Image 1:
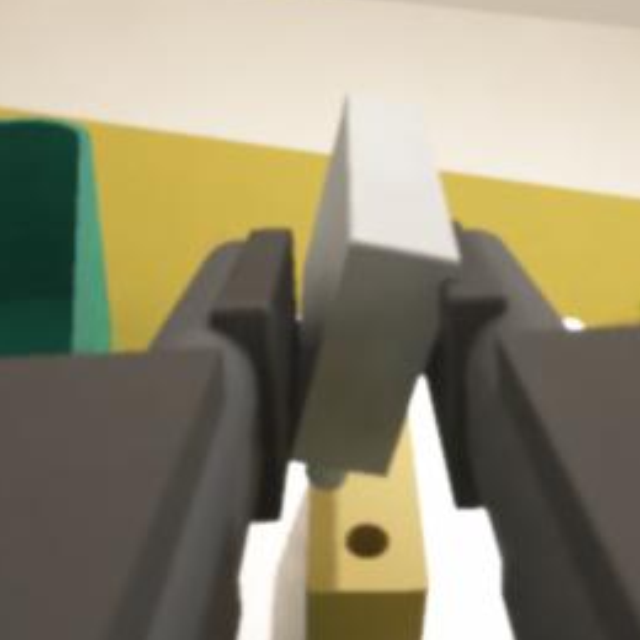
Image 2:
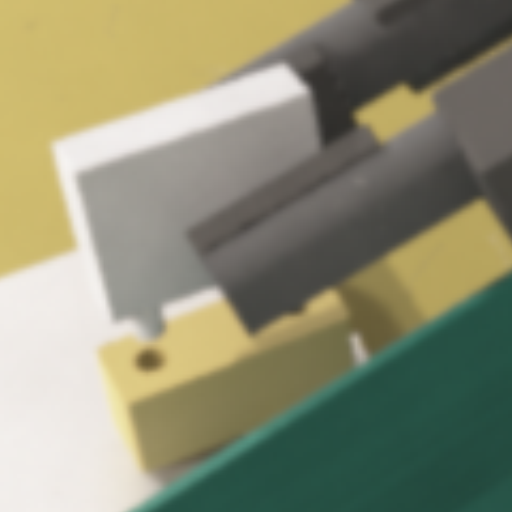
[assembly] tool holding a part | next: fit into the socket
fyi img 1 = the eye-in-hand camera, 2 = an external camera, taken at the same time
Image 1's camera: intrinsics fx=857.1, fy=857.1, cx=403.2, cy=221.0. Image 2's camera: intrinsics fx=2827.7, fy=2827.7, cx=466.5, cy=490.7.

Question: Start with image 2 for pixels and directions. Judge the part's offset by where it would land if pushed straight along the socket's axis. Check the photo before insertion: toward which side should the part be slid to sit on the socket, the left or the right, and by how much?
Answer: The left, 1 mm
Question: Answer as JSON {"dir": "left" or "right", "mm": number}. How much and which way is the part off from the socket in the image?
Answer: {"dir": "right", "mm": 1}
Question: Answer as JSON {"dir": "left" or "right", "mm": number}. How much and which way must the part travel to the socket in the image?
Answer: {"dir": "left", "mm": 1}
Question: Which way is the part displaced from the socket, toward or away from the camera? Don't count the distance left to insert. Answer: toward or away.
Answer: toward
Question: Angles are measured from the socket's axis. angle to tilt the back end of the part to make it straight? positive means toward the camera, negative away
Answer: +11°
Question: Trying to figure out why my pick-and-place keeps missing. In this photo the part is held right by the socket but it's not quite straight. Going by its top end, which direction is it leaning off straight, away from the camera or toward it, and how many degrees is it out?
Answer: Away from the camera, 11°
